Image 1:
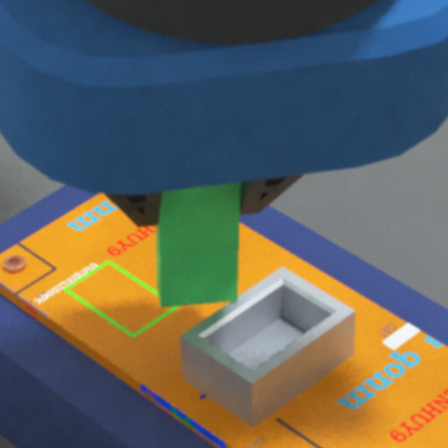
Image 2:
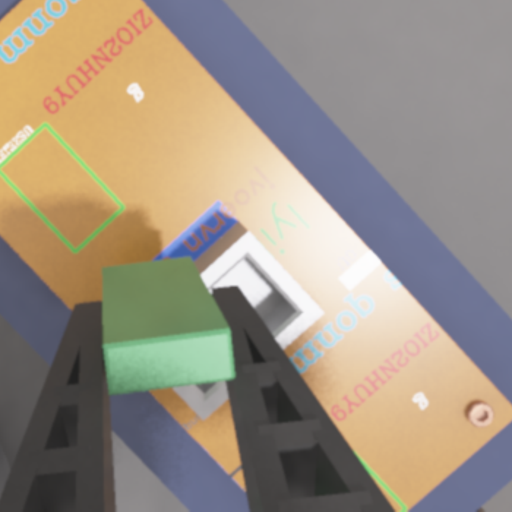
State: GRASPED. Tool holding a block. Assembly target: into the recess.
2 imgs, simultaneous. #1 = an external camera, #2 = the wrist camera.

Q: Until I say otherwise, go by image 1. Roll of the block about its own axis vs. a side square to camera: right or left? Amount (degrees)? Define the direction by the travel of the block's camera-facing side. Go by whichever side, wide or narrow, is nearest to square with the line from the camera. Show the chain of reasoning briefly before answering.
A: Across its tip, its midline runs from [161, 298] to [232, 292]
Square to the camera, that would run from [160, 295] to [233, 295]
So it's rolled about 8° right
=> Right, 8 deg

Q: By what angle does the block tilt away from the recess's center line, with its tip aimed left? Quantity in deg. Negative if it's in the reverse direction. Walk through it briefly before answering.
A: Tip at [196, 295]
20 mm back along its center line: [197, 214]
If it were straight, that would be at [192, 213]
The difference has a component of 4.7 px right
At about 5.44 px/mm, that's 4.7 / 5.44 = 0.9 mm
Its rear end leans asin(0.9 / 20) = 3° that way, so its tip points left
=> 3

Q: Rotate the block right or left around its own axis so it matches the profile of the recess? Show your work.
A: Across its tip, its midline runs from [161, 298] to [232, 292]
Matched to the recess, that would run from [170, 312] to [222, 278]
So it's rolled about 36° left
=> Right

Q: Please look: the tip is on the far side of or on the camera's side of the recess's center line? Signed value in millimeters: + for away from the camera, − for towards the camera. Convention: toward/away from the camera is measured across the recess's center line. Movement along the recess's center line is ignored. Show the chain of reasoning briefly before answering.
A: Image 1: tip at [196, 295], recess at [267, 323]
Image 2: tip at [148, 279], recess at [225, 327]
Let g be the gap along the axis, d the offset away from image 1's camera, and s the offset to the right in image 1
s ≈ -13.2 mm
In image 1 it looks 5.6 mm out along the axis: 0.74 g + 0.67 d + 0.02 s = 5.6
In image 2 it looks -11.9 mm out along the axis: 0.32 g - 0.87 d + 0.37 s = -11.9
Solving: g = 0.5 mm, d = 8.2 mm
=> 8.2
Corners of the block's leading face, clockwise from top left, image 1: [159, 289], [230, 283], [234, 301], [162, 307]
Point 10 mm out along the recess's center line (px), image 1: [267, 282]
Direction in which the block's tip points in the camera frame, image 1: [0.06, 0.73, 0.68]
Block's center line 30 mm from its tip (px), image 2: [163, 339]
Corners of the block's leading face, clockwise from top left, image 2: [105, 269], [187, 258], [190, 289], [108, 299]
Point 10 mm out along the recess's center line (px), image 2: [234, 346]
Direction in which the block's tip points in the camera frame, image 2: [-0.04, -0.09, 0.99]
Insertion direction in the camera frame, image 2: [0.00, -0.08, 1.00]
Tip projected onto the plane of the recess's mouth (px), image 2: [148, 278]
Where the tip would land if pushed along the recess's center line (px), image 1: [197, 297]
